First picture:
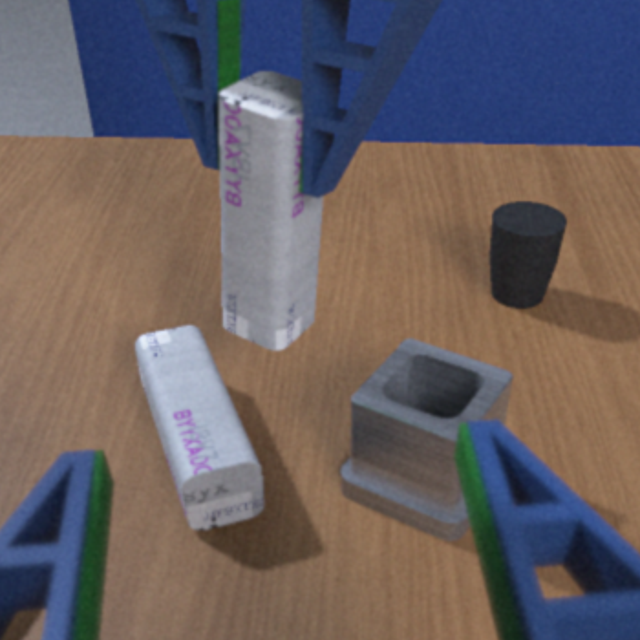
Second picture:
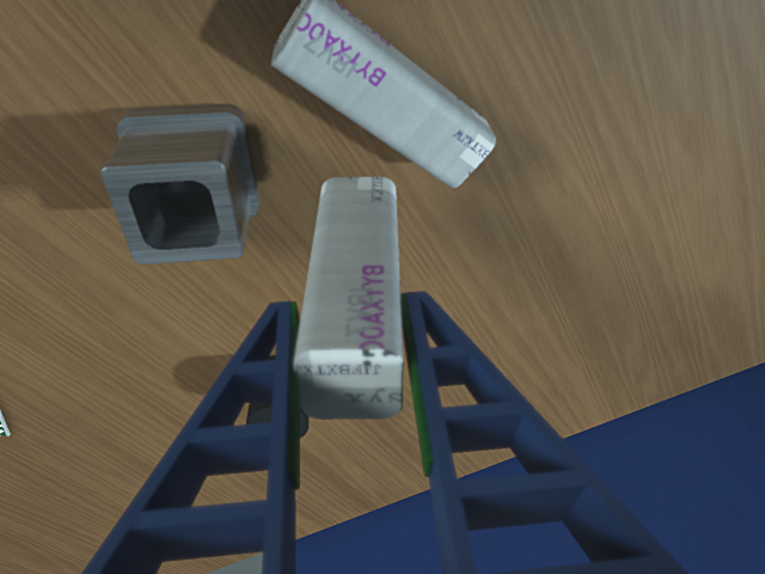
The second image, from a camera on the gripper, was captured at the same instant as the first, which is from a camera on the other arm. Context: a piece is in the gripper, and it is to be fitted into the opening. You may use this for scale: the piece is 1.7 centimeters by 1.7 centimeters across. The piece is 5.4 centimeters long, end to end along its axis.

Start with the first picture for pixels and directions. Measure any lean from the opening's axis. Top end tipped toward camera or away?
toward

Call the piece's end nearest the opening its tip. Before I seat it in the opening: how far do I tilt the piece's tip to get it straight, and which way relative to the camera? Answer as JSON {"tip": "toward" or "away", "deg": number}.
{"tip": "toward", "deg": 3}

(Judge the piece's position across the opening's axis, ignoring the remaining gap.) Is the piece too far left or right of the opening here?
left

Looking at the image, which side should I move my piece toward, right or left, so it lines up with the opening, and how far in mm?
Right, 36.3 mm

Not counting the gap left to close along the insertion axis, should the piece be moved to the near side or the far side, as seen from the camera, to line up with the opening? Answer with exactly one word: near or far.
near

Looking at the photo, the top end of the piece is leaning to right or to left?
right
